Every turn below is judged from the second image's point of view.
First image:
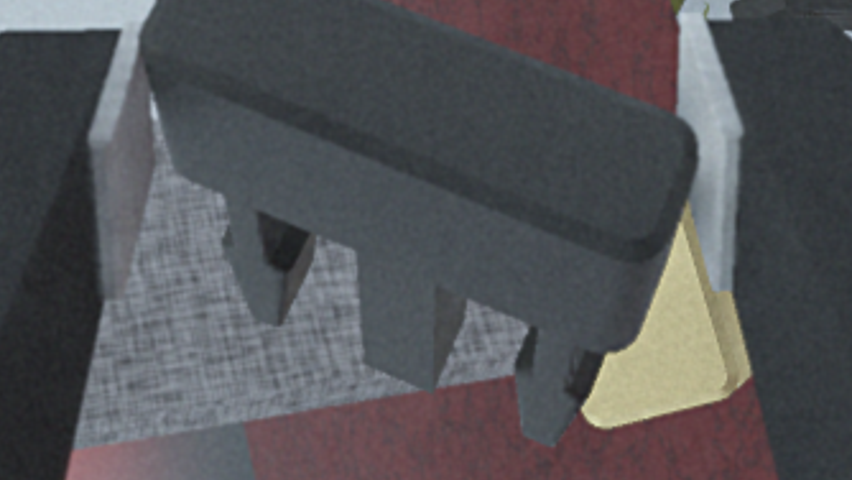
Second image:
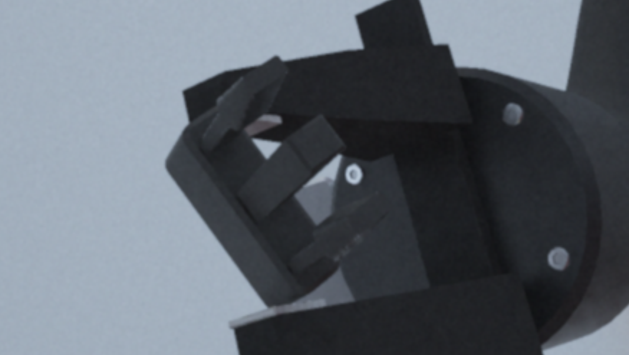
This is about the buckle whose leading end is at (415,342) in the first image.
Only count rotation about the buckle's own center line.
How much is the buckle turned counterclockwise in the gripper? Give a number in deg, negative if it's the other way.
25
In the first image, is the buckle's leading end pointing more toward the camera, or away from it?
away
